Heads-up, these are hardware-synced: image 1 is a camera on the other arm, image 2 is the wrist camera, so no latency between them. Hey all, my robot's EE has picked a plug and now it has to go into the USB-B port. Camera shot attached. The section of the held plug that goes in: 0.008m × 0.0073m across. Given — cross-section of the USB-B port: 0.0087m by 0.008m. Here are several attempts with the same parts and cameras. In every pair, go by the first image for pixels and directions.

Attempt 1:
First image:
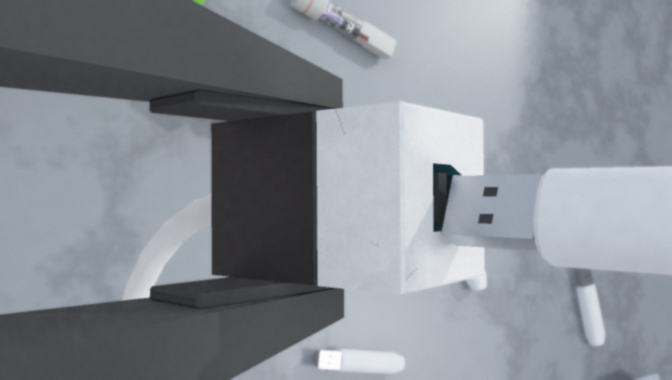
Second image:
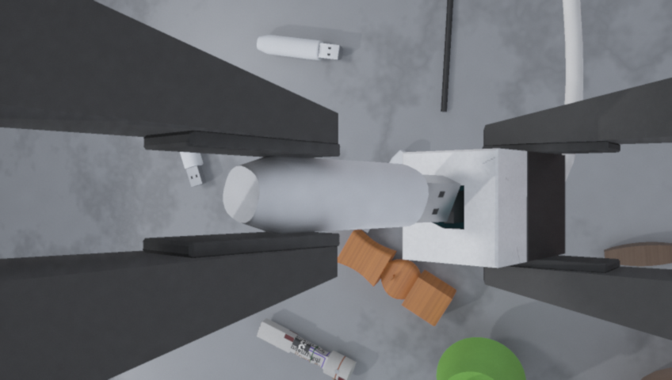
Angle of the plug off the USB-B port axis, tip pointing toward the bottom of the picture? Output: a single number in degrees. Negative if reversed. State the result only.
-0.8
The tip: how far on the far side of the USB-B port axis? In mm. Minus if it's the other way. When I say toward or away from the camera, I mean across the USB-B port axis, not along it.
1.1
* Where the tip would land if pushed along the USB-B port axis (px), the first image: [452, 214]

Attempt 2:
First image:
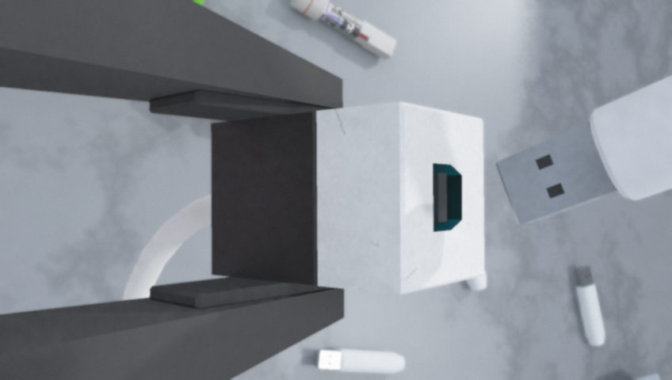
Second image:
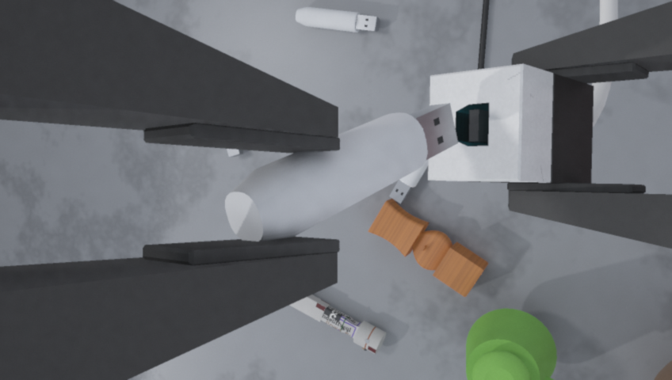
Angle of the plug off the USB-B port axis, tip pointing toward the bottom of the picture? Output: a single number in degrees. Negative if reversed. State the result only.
19.9
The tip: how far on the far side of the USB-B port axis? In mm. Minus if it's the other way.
1.9
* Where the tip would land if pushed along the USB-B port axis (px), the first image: [455, 193]

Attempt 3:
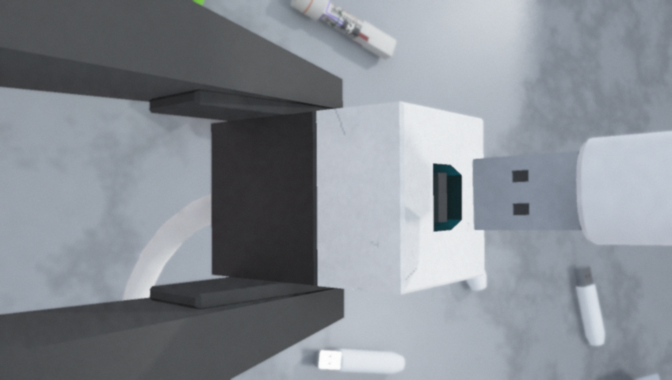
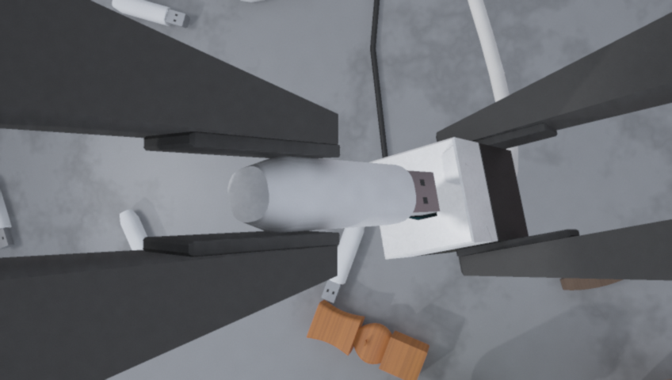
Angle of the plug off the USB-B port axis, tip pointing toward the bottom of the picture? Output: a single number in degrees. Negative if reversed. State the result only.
1.5
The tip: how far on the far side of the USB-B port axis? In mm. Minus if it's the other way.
-5.0
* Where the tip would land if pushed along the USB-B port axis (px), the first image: [428, 195]

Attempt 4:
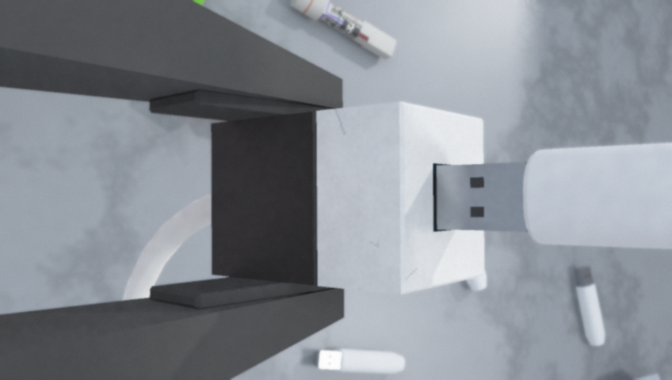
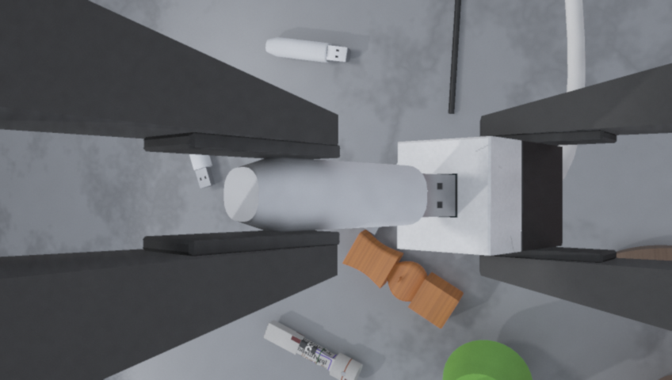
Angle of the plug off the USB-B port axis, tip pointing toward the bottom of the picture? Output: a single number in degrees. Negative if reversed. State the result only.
0.0
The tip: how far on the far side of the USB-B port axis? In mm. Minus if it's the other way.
0.0
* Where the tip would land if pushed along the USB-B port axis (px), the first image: [448, 197]

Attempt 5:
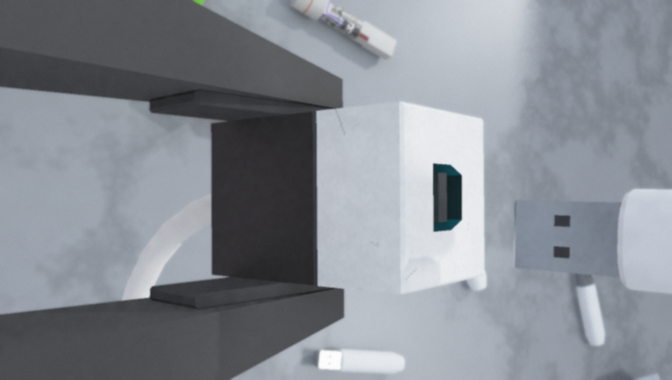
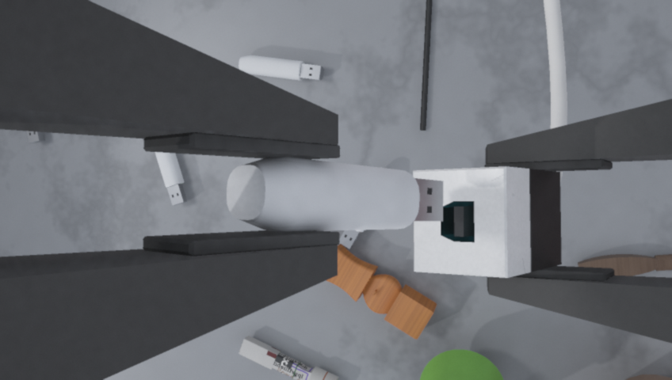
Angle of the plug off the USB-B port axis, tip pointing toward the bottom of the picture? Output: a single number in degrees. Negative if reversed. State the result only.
-1.5
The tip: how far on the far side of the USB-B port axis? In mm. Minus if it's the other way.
1.7
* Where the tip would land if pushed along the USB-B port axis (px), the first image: [454, 230]

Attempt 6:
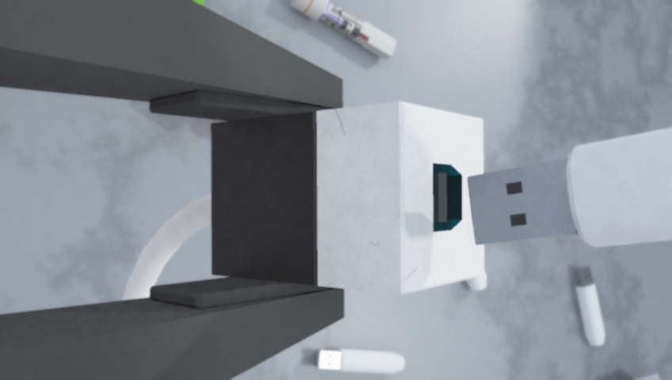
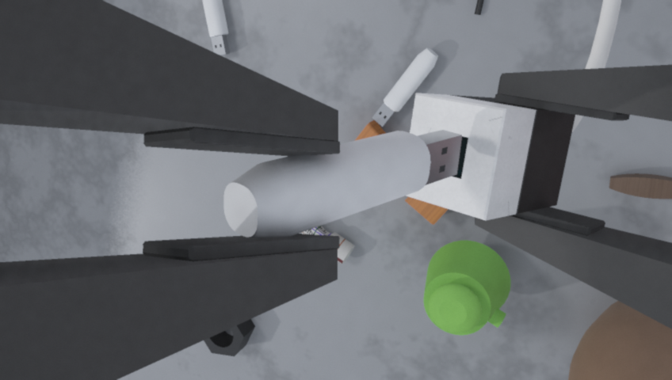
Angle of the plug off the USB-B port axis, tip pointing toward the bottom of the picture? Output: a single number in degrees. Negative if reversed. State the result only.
8.0
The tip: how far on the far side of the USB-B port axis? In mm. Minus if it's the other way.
-2.9
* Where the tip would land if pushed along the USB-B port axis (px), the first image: [437, 211]
